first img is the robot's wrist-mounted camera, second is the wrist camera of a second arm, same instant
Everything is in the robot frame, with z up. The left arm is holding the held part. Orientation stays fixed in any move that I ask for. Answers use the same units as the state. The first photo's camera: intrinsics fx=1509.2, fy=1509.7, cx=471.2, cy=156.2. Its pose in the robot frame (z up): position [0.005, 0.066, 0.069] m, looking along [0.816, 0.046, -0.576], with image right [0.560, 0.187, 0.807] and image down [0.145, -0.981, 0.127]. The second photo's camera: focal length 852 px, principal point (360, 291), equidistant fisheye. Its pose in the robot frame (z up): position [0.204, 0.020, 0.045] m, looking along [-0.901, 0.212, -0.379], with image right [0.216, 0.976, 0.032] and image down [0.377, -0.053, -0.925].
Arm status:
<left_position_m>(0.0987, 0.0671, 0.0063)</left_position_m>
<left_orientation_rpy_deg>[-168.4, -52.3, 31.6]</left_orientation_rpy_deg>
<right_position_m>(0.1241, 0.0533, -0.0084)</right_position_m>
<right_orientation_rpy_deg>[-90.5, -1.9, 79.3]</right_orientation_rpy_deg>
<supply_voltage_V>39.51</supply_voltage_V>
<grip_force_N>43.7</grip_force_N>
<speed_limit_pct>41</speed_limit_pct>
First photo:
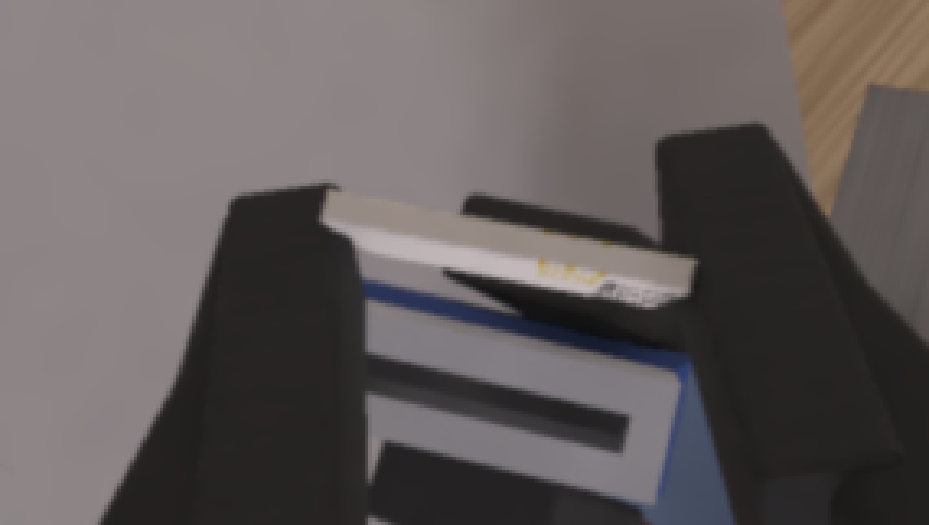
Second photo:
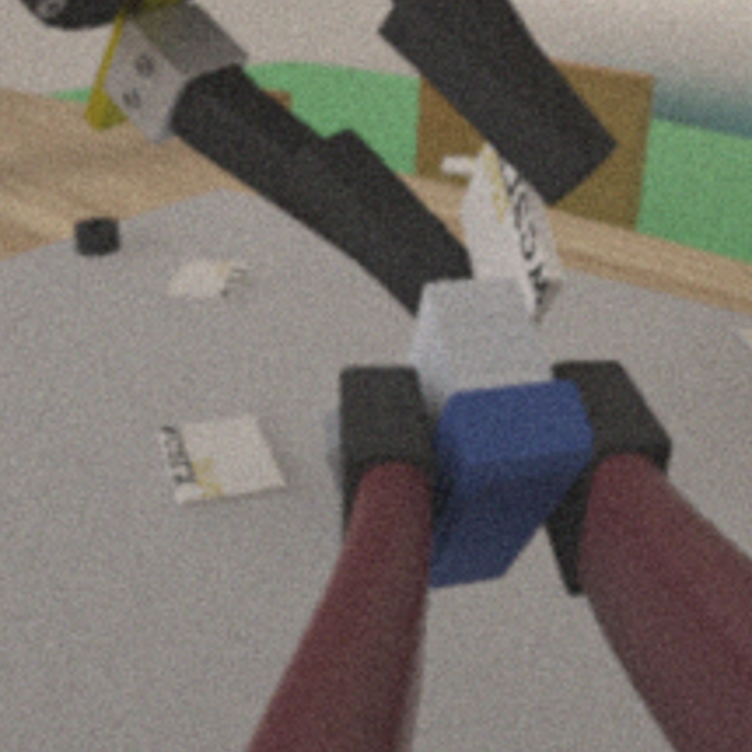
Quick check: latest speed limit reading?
41%
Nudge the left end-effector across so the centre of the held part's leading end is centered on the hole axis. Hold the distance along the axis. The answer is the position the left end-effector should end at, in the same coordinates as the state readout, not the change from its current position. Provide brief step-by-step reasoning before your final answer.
Now at (0.0987, 0.0671, 0.0063)
Move by (-0.0002, -0.0117, -0.0004)
x: 0.0987 - 0.0002 = 0.0985
y: 0.0671 - 0.0117 = 0.0554
z: 0.0063 - 0.0004 = 0.0059
Answer: (0.0985, 0.0554, 0.0059)
